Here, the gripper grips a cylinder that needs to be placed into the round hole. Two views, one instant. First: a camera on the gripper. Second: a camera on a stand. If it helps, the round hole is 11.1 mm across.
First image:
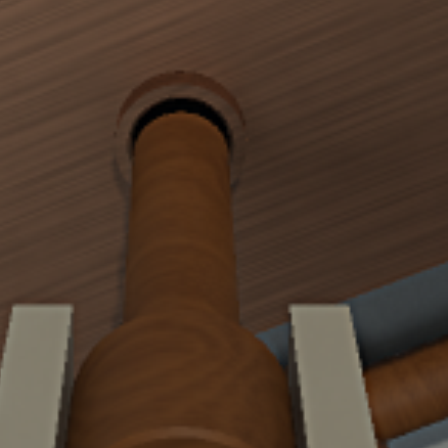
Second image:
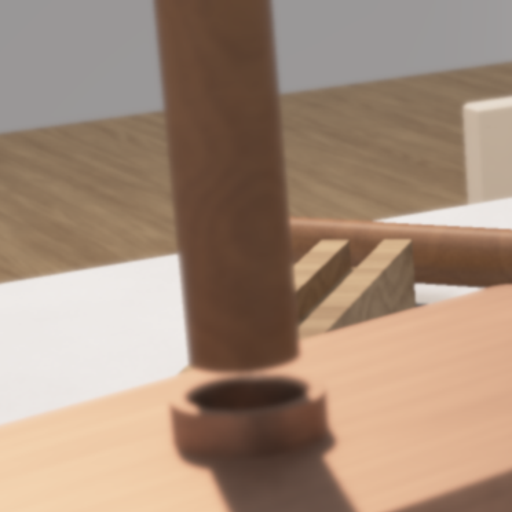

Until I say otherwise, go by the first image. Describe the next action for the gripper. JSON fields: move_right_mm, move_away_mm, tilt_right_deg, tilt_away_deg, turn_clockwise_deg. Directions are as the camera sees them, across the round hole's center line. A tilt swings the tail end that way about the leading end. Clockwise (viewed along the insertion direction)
{"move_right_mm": 0.0, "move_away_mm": 0.1, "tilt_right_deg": 0, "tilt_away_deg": 0, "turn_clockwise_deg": 0}

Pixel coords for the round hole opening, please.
(180, 146)

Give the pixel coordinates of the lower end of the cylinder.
(181, 157)

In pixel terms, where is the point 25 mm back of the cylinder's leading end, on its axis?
(181, 256)

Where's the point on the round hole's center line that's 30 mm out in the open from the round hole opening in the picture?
(180, 265)

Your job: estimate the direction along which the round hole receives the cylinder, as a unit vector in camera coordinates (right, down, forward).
[0.00, -0.26, 0.97]

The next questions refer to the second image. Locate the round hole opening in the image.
(247, 392)

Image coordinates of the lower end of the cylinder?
(244, 357)

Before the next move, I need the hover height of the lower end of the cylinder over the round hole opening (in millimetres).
3

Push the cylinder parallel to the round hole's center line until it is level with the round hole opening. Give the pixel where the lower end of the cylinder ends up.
(247, 391)

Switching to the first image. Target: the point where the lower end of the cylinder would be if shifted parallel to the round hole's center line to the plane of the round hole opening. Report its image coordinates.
(181, 145)
